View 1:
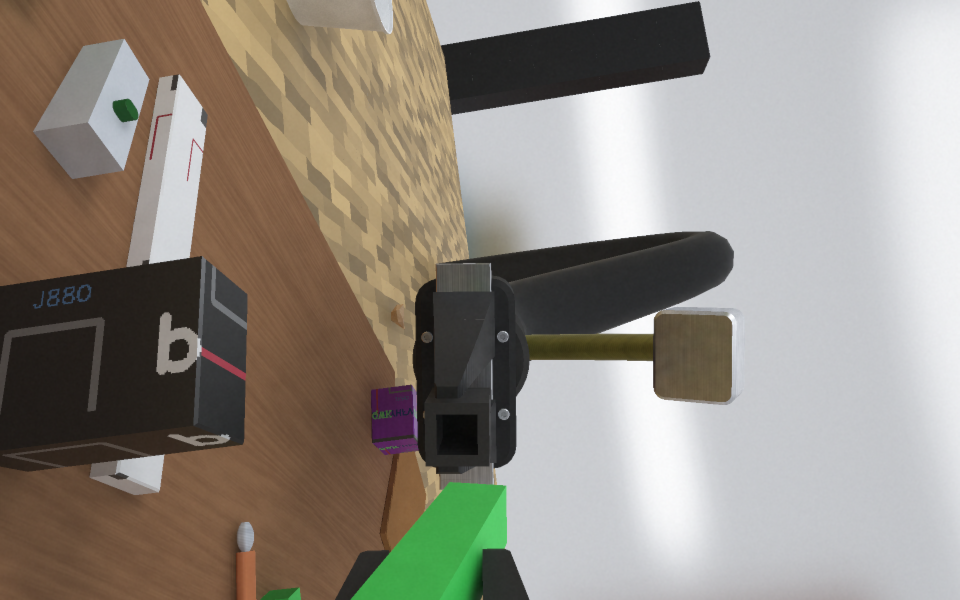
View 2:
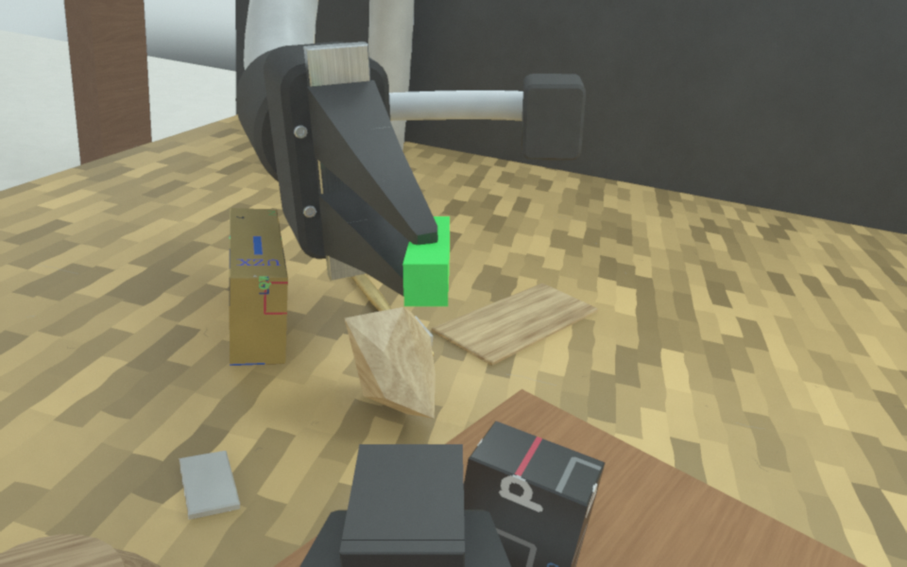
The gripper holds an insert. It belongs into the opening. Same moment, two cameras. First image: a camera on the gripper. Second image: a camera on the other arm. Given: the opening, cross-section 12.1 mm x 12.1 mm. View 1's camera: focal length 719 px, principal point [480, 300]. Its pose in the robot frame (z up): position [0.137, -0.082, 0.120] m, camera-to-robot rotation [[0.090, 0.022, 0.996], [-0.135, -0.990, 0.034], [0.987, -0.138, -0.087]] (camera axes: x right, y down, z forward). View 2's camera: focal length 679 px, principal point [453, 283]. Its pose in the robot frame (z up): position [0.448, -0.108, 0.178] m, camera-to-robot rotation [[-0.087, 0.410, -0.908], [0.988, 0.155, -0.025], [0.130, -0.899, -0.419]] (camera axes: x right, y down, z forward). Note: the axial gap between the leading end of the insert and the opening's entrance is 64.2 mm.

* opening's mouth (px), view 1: [457, 434]
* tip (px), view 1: [478, 512]
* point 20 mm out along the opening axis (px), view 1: [451, 453]
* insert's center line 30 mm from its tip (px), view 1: [437, 577]
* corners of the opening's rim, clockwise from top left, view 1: [436, 414], [477, 414], [477, 455], [436, 455]
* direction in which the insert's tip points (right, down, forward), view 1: [0.22, -0.06, 0.97]
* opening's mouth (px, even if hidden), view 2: [412, 483]
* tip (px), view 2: [425, 285]
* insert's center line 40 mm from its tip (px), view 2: [430, 249]
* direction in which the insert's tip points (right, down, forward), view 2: [0.00, 0.29, -0.96]
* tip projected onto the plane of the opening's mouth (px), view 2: [413, 447]
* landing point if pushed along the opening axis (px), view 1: [486, 433]
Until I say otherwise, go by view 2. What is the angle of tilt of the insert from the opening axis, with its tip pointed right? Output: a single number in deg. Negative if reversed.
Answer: -1
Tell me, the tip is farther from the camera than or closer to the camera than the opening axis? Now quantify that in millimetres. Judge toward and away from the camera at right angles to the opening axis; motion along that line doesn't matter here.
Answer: closer, 9 mm
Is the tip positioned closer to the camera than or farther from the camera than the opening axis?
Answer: closer
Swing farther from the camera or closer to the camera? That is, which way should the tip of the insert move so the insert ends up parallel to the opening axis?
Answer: farther
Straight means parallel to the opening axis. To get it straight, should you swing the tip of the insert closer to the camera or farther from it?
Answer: farther
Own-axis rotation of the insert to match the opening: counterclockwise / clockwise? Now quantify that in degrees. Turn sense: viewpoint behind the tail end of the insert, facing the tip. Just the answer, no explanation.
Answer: 0°
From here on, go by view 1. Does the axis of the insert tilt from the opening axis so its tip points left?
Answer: no
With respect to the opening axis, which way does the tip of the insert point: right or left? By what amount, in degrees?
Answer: right, 11°
